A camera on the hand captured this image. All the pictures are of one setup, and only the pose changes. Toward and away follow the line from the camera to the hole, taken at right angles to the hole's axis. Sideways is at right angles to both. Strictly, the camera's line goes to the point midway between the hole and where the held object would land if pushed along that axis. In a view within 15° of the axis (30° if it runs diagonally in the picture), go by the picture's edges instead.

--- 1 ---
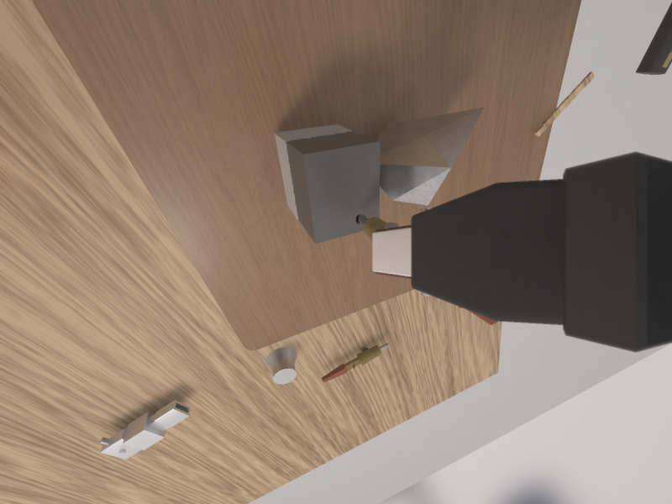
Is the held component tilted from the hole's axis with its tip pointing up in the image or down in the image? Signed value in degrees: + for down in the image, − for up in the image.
3
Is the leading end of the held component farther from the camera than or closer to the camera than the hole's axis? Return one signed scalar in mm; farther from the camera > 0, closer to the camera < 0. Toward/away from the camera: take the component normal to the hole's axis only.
-4
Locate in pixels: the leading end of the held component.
(361, 218)

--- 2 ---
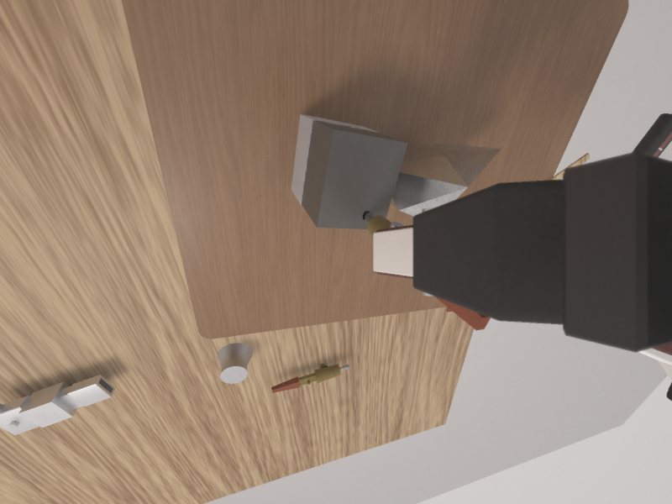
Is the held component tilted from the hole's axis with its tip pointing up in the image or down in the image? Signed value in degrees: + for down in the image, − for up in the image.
0
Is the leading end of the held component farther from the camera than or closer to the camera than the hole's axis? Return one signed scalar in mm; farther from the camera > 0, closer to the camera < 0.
0
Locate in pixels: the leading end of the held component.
(367, 216)

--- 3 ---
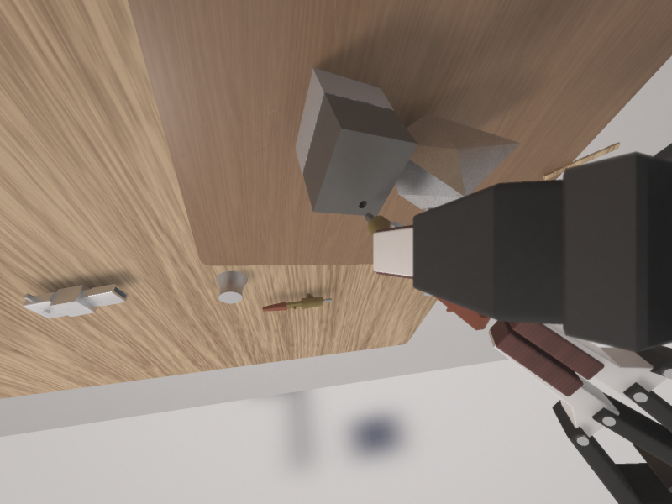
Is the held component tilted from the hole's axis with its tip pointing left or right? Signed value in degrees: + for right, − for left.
-13
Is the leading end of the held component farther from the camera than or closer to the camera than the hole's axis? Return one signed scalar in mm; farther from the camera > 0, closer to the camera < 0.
0
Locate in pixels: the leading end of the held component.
(367, 216)

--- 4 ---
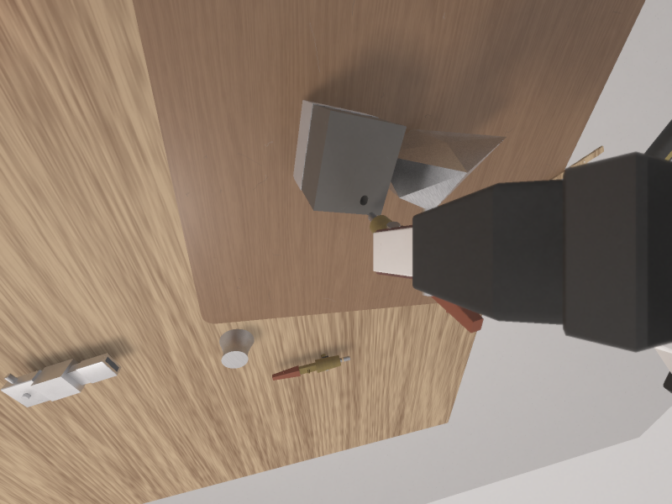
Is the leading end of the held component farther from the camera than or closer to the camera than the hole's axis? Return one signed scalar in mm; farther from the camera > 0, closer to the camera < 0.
8
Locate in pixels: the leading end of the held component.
(371, 216)

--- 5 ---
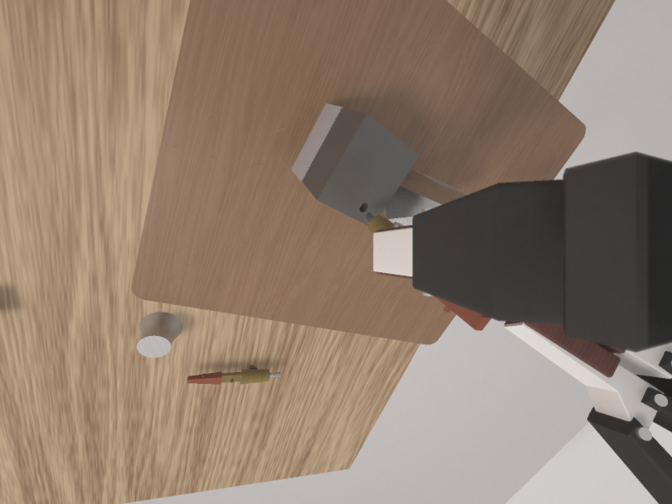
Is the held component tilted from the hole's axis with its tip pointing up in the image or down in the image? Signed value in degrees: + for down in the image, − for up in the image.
0
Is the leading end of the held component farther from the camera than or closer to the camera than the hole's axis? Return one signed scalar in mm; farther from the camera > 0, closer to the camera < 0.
-1
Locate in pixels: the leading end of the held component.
(368, 216)

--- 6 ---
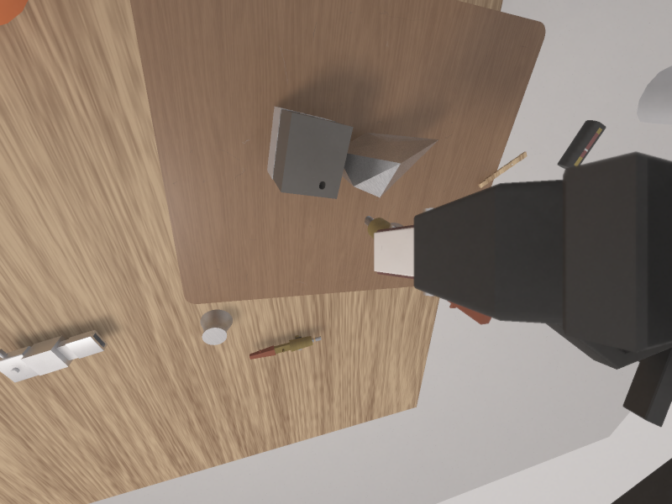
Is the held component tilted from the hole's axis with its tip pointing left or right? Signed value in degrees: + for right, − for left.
0
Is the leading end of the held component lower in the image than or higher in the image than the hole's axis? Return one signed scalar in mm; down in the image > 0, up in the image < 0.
6
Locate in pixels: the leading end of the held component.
(367, 220)

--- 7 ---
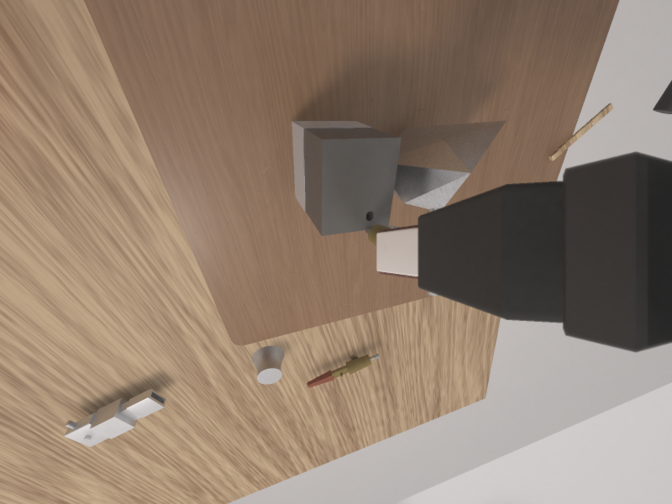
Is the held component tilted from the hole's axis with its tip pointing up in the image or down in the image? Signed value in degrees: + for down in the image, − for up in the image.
8
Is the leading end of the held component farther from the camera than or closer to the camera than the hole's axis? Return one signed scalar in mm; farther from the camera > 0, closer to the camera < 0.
6
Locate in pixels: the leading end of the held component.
(368, 229)
